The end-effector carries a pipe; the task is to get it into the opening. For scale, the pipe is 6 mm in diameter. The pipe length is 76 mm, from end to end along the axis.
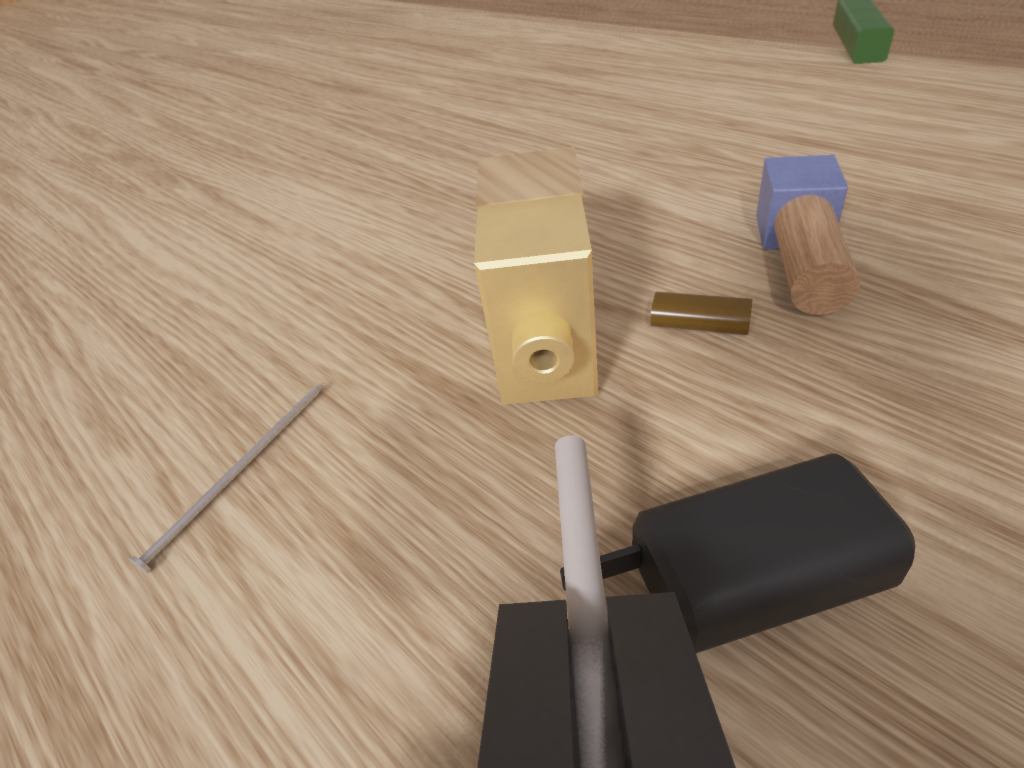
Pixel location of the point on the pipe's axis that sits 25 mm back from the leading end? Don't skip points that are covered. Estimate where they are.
(581, 559)
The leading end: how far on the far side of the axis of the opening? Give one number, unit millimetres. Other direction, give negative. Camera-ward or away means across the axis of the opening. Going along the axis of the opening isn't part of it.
-3.3
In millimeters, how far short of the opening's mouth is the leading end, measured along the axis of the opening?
29.1 mm
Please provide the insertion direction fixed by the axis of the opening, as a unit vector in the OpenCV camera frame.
[-0.01, -0.69, 0.73]
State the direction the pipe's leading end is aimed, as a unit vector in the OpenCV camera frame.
[-0.01, -0.69, 0.73]
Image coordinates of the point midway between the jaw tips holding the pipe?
(590, 646)
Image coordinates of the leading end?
(570, 445)
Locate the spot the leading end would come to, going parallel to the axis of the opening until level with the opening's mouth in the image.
(560, 349)
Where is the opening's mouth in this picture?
(543, 361)
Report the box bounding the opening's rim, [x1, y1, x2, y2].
[529, 350, 557, 371]
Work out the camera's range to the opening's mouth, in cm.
14.7 cm
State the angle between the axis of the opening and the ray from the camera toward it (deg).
42
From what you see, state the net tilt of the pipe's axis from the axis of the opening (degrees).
0
